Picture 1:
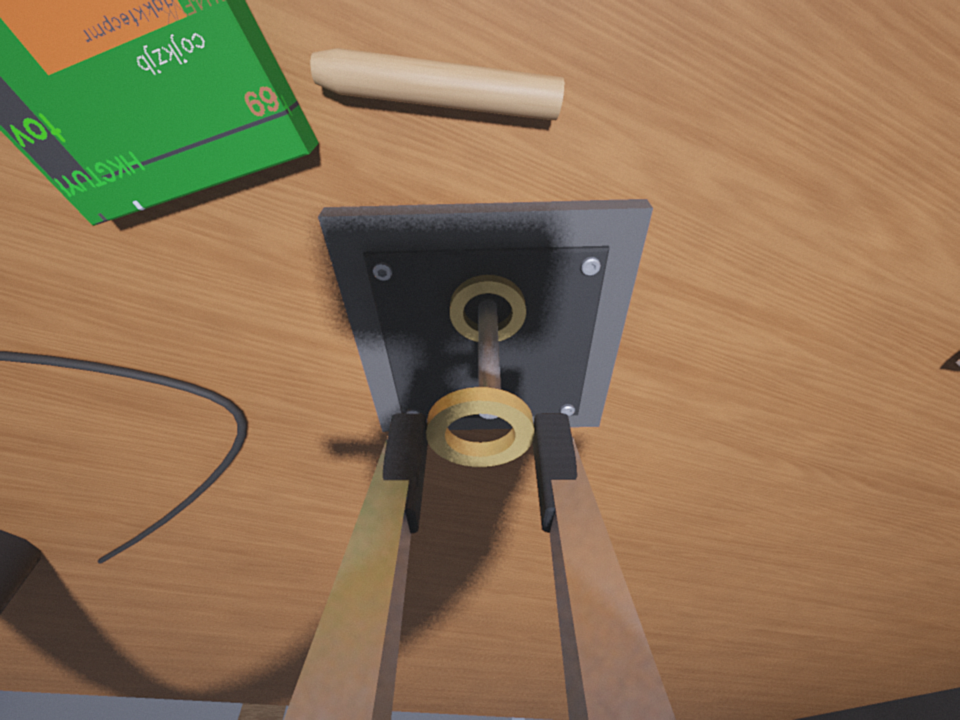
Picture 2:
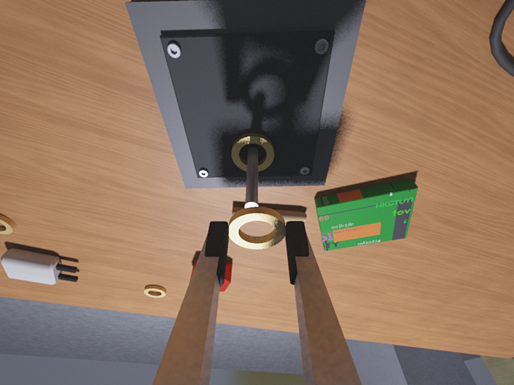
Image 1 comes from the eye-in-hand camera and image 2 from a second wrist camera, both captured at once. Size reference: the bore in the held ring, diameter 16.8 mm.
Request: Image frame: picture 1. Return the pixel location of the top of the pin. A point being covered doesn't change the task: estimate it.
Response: [490, 411]
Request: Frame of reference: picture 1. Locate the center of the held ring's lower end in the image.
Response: [480, 422]
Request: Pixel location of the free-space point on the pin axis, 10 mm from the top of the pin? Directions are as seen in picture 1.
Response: [490, 442]
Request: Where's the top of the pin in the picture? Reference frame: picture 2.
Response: [251, 206]
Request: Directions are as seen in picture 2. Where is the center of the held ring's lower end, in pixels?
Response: [257, 225]
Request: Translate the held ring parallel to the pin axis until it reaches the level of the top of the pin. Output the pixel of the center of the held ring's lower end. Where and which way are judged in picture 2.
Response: [257, 213]
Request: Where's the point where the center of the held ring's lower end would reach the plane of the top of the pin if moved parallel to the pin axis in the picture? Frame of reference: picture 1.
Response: [480, 400]
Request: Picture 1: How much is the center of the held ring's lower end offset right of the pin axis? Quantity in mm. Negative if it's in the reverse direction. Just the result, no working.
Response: -2.5
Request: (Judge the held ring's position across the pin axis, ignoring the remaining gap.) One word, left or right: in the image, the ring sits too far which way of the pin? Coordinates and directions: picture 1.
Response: left
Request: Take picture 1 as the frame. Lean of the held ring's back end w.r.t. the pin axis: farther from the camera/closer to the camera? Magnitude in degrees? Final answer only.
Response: 0°
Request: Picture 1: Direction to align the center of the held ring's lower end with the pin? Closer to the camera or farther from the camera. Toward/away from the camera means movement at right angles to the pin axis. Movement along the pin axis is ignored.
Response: farther
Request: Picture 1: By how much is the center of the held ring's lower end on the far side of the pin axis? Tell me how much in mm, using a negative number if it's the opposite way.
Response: -4.5
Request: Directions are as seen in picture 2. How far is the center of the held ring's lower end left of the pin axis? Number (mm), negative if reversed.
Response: -2.7
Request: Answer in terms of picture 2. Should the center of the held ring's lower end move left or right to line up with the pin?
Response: left
